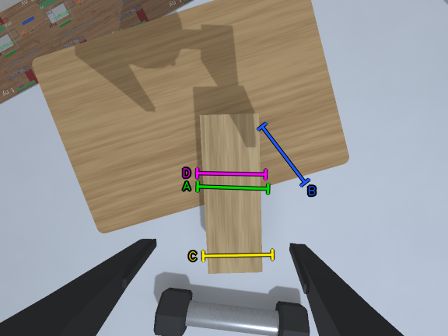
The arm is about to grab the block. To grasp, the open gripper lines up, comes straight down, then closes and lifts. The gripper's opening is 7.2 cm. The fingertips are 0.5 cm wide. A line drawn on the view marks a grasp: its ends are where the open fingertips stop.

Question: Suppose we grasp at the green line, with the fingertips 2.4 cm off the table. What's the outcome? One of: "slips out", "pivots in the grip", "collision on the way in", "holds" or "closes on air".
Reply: holds
